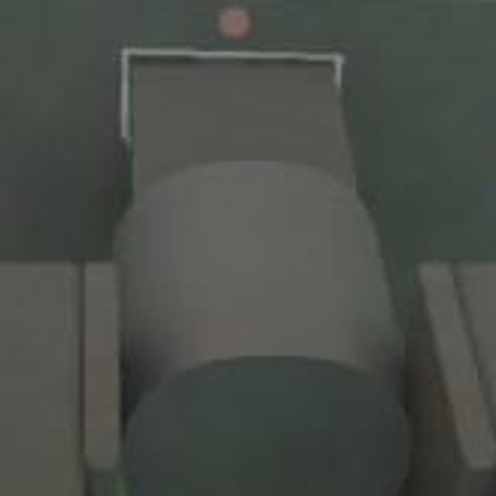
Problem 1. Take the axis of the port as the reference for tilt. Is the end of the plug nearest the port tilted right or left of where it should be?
left
